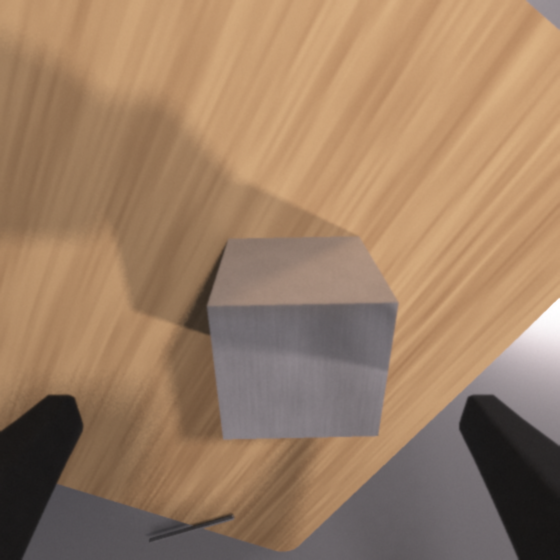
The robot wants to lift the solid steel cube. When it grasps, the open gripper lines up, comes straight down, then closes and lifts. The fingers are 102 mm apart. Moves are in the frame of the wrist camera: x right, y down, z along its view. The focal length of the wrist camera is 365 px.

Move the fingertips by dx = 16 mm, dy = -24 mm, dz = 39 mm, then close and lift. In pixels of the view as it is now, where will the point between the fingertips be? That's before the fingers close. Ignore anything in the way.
[317, 308]

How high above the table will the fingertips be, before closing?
22 mm

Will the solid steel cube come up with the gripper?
Yes.

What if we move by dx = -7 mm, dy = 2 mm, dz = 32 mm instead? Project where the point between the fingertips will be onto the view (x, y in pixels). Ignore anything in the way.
[253, 383]

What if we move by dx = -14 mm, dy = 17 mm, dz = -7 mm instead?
[216, 491]

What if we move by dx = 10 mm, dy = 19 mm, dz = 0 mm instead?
[311, 482]

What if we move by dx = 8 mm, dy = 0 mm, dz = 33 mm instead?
[295, 376]
